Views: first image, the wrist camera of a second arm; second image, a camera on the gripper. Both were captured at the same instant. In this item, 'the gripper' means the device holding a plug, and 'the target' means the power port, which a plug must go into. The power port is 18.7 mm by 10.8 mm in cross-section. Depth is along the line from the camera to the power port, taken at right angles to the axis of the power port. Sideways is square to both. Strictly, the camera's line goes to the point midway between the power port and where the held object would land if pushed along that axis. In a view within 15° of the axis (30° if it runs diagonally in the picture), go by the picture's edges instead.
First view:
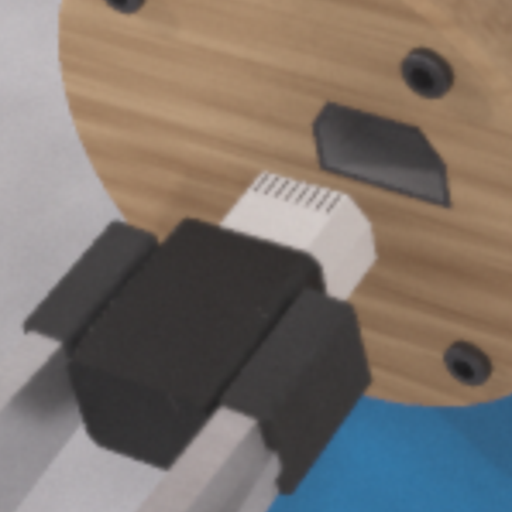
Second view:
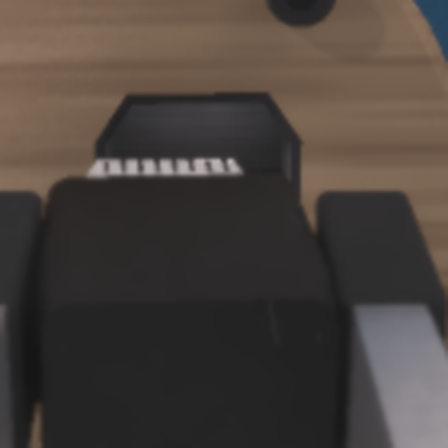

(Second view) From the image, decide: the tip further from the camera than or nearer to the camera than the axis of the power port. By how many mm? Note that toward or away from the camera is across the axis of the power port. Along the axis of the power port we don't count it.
Further, 2.0 mm
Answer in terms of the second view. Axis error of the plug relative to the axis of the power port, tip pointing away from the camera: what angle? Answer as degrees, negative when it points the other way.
-1
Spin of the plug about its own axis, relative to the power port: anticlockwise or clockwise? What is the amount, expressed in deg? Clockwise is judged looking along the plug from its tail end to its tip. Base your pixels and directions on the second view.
Clockwise, 1°
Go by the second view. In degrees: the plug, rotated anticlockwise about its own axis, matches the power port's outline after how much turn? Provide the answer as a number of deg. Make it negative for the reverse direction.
1
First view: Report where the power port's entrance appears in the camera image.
(378, 151)
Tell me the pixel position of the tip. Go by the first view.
(311, 211)
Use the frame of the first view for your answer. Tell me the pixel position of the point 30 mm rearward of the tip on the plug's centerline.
(185, 372)
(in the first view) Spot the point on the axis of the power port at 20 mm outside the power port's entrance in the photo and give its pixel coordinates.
(294, 246)
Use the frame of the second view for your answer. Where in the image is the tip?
(165, 210)
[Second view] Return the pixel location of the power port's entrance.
(198, 155)
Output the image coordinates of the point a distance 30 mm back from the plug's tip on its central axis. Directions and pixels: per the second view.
(183, 347)
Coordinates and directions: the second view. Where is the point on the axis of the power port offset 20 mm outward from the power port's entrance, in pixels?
(200, 218)
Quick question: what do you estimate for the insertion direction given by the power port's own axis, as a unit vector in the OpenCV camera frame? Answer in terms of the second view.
[0.00, -0.29, 0.96]
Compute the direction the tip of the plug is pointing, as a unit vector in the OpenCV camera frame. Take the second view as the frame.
[-0.05, -0.31, 0.95]
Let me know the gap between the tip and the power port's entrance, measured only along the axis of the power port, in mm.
11.8 mm
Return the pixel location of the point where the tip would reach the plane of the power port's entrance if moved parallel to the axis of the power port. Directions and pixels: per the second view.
(166, 173)
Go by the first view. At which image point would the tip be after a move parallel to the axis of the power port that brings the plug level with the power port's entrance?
(360, 156)
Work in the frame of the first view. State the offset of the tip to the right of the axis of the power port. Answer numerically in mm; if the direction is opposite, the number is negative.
-1.4
